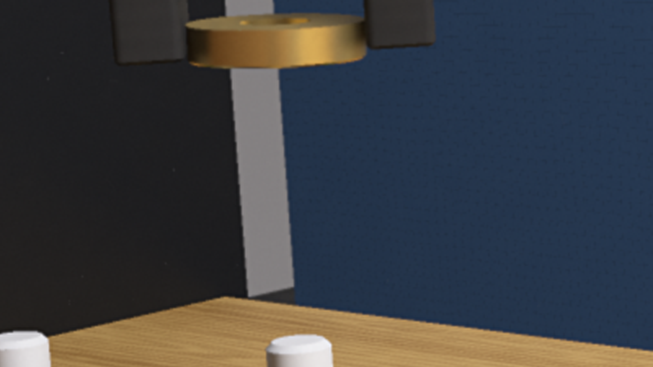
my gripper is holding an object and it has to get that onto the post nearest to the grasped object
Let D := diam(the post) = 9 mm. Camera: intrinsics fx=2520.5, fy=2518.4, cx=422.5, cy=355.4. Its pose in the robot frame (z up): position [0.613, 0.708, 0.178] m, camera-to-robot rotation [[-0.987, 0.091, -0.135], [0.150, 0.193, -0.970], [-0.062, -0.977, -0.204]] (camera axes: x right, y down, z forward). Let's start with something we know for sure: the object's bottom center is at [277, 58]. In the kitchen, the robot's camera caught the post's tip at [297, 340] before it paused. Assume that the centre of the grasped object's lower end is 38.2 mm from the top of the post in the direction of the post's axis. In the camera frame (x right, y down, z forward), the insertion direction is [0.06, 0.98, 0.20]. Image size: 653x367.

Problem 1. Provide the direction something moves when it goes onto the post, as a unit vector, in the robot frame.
[0.00, 0.00, -1.00]
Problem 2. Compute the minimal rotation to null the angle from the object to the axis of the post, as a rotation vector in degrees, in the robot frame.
[1, 2, 0]
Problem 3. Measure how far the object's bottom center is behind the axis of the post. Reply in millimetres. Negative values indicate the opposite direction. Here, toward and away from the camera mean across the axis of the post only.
1.6
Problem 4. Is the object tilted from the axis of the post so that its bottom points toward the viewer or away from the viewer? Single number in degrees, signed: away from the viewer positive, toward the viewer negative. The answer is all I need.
1
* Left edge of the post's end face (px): [271, 342]
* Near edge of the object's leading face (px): [277, 68]
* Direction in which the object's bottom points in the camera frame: [0.03, 0.97, 0.22]
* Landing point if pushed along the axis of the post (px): [297, 338]
